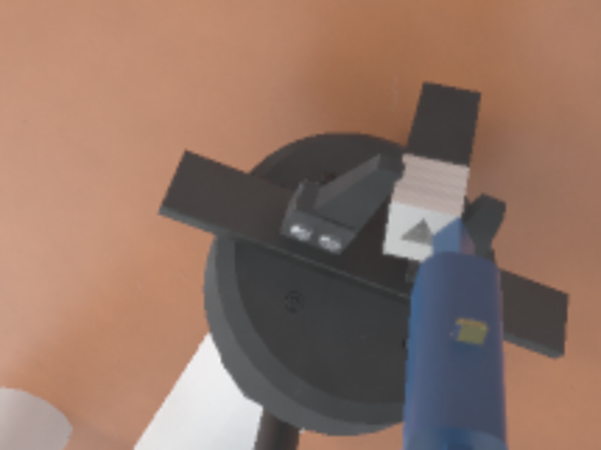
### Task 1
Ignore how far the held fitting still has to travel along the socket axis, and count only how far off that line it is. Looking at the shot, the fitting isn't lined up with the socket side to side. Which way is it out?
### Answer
Right

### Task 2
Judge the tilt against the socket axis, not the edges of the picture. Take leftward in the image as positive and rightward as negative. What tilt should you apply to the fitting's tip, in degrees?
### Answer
-7°

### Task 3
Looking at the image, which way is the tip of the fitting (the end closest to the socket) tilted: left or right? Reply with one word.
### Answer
left

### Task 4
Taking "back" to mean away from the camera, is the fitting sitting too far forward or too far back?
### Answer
too far forward

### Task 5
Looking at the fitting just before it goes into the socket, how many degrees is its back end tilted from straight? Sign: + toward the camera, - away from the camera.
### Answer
-2°
